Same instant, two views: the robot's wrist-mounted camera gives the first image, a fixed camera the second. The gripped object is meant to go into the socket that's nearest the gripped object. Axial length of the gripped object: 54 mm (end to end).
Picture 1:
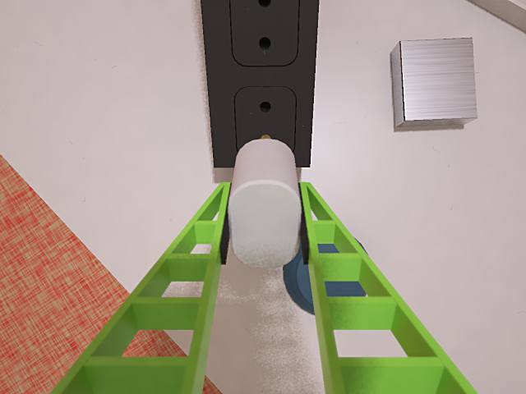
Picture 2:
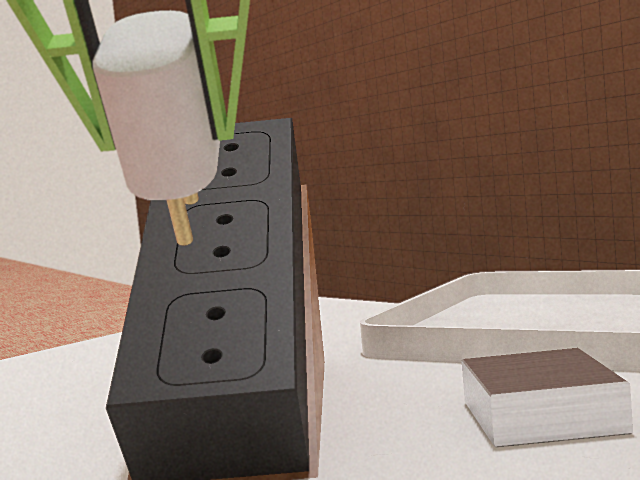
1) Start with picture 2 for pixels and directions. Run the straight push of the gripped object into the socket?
Yes. It's lined up and straight, so push it straight in.

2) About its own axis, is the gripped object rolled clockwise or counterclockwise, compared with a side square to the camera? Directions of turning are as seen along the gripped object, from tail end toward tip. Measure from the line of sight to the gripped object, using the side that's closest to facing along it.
clockwise
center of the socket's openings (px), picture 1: (265, 124)
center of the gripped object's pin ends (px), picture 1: (265, 159)
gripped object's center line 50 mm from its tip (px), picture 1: (264, 221)
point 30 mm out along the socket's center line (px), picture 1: (265, 145)
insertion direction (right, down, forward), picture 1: [0.01, -0.50, 0.87]
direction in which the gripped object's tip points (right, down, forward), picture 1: [0.01, -0.50, 0.87]
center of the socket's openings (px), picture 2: (213, 334)
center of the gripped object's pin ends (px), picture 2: (188, 220)
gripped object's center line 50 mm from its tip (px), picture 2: (149, 56)
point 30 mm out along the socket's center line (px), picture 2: (196, 259)
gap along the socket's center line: 44 mm
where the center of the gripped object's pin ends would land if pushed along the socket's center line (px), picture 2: (215, 334)
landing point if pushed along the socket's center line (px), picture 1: (266, 125)

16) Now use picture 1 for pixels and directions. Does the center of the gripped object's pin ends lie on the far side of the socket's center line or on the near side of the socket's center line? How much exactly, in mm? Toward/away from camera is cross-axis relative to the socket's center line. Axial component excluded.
0 mm

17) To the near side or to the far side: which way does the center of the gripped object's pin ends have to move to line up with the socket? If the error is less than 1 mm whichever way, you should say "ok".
ok
